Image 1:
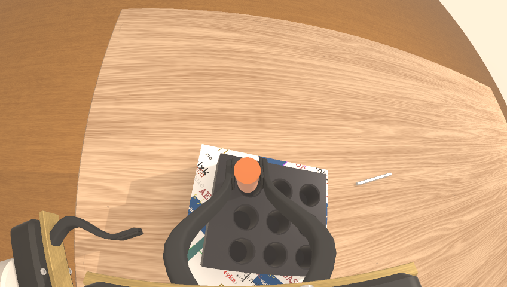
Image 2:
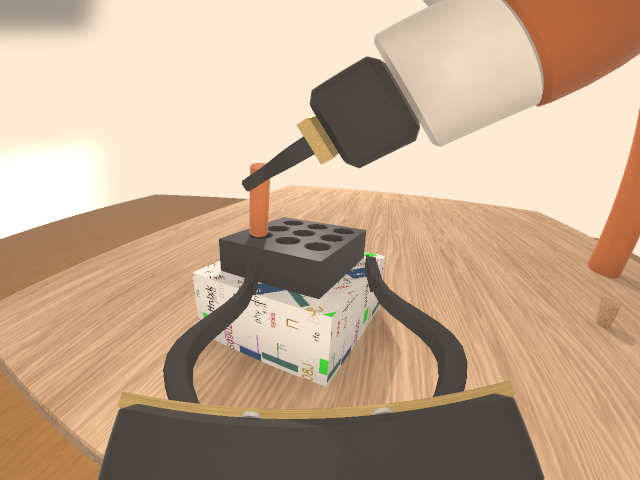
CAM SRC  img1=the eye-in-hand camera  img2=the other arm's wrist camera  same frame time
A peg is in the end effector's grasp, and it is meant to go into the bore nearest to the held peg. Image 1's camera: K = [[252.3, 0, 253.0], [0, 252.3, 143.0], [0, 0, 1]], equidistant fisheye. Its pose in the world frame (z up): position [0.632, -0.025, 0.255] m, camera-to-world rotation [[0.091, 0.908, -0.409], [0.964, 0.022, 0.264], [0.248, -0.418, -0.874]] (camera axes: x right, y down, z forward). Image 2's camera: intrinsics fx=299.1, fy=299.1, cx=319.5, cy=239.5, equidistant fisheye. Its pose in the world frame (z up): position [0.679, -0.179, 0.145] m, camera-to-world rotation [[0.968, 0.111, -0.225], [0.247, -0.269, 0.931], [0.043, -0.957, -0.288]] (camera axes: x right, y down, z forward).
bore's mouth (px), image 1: (249, 184)
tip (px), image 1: (247, 183)
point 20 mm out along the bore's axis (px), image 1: (257, 176)
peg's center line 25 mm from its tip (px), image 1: (247, 178)
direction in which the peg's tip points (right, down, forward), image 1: [-0.02, 0.28, 0.96]
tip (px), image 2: (258, 231)
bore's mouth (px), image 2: (260, 235)
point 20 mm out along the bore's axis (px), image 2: (260, 209)
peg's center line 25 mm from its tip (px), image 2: (259, 202)
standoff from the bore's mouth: 3 mm
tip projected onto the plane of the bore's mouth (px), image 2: (258, 236)
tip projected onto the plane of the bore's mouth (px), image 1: (246, 184)

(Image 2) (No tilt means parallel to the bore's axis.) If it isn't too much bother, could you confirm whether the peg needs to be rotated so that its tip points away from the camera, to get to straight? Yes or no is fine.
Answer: No

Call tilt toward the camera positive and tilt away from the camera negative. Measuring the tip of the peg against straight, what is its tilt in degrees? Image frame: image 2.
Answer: -16°

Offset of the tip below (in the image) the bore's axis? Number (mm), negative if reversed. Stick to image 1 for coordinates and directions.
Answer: 0

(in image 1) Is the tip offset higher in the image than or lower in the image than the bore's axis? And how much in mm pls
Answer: 0 mm

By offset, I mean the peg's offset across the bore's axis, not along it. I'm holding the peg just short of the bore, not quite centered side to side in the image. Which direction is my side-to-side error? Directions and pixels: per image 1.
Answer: Leftward.

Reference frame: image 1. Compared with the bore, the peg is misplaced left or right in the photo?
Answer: Left
